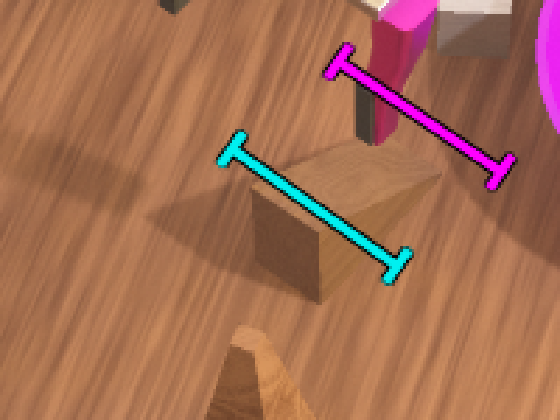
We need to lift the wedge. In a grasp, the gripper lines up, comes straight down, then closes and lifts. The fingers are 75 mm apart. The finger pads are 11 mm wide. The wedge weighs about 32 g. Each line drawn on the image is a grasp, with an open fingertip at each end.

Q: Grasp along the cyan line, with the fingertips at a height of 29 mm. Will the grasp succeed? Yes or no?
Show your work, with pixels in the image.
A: Open fingertips: (231, 148) and (397, 265)
Way in: clear.
The fingers overlap it by 12 mm from their tips.
Width at the pads: 29 mm
Once gripped, the pads press on it head-on.
Weight: about 32 g
Center of mass: (331, 212), 9 mm horizontally from the middle of where it's gripped
The pads can hold that.
Answer: Yes
